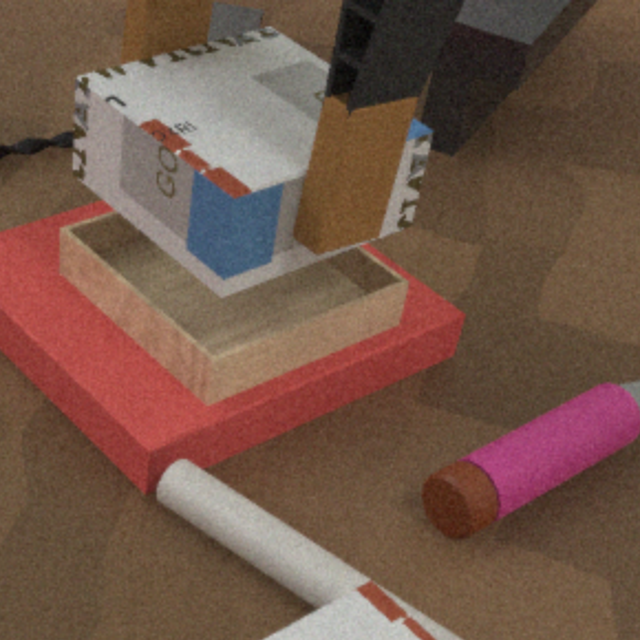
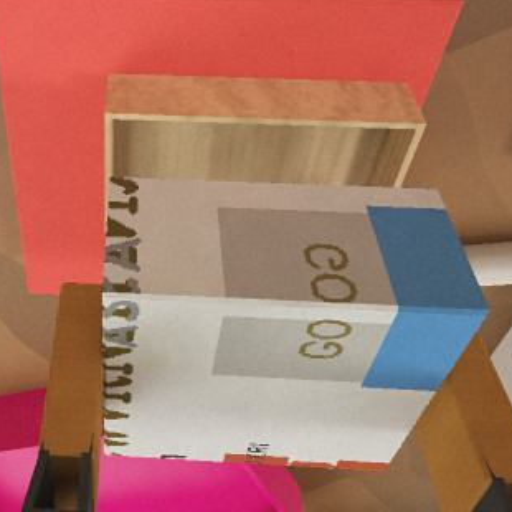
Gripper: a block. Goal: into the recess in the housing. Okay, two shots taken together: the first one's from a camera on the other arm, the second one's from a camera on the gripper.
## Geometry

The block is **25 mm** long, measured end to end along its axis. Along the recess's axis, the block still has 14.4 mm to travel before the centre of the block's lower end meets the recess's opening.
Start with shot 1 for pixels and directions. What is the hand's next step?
It's lined up and straight, so push it straight in.
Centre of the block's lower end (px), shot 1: (240, 202)
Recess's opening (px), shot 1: (234, 255)
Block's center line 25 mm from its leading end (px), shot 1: (254, 103)
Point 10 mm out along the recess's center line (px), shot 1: (239, 219)
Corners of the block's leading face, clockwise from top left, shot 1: (76, 177), (257, 122), (406, 228), (221, 298)
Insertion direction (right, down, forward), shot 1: [-0.09, 0.70, 0.71]
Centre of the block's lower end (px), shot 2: (248, 276)
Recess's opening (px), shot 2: (242, 222)
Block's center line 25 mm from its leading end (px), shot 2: (264, 394)
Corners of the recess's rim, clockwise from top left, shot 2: (111, 119), (416, 129), (345, 304), (111, 292)
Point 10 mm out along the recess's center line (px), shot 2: (247, 259)
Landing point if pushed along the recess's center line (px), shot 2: (241, 222)
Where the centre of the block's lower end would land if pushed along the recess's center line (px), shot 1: (234, 254)
